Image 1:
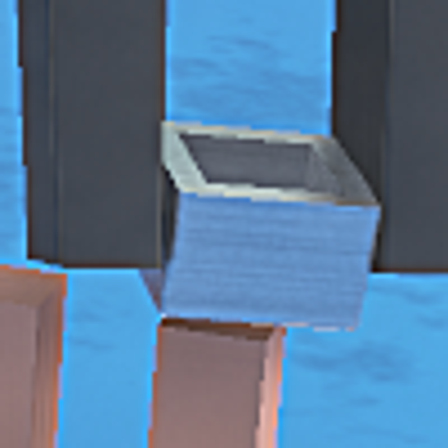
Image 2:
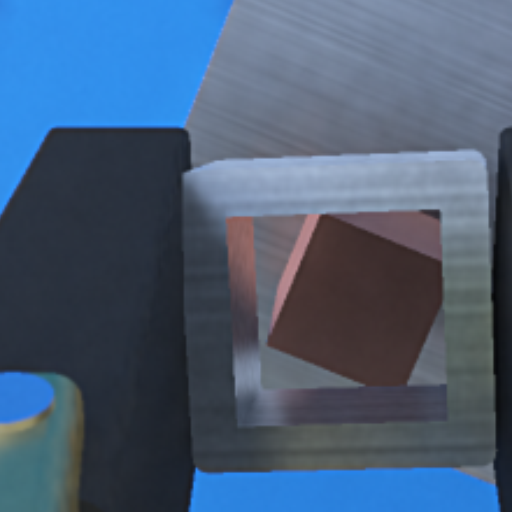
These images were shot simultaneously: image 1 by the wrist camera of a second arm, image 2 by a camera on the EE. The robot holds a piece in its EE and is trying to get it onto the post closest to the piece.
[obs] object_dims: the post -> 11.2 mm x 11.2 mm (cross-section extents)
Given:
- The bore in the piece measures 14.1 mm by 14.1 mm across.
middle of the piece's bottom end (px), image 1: [237, 284]
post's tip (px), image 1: [223, 316]
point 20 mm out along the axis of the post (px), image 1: [240, 125]
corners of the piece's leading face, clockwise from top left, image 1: [120, 238], [310, 253], [360, 332], [159, 318]
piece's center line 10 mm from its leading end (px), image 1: [255, 191]
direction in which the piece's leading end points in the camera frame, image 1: [-0.16, 0.90, 0.40]
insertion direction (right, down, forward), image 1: [-0.08, 0.93, 0.36]
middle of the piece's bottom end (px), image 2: [351, 293]
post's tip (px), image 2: [361, 306]
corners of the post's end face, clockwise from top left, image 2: [321, 211], [457, 267], [400, 399], [265, 345]
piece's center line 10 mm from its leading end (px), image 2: [340, 313]
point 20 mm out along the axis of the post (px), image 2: [364, 368]
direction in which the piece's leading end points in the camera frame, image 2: [0.08, -0.14, 0.99]
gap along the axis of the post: 4.1 mm
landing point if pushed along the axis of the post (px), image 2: [351, 282]
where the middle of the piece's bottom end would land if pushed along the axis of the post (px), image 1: [234, 322]
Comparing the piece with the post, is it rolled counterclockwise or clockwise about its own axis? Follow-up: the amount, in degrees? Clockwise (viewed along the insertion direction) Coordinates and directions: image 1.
25 deg counterclockwise
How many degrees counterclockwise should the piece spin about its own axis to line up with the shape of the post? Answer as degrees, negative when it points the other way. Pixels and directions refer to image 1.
-25
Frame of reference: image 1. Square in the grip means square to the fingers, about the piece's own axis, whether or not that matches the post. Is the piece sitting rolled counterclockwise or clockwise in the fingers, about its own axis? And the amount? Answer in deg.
2 deg counterclockwise
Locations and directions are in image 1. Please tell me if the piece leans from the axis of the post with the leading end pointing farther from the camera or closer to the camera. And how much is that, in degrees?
2 deg farther
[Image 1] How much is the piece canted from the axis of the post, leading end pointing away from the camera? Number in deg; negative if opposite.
2
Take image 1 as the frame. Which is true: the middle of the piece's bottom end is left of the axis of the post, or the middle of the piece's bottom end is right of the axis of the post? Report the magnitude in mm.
1.1 mm right
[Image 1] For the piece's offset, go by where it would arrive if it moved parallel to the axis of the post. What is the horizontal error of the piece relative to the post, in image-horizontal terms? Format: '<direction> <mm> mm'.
right 1.1 mm
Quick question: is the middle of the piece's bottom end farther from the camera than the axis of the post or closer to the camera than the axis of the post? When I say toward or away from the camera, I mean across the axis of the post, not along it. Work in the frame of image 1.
closer
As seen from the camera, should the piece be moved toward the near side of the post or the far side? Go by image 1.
far
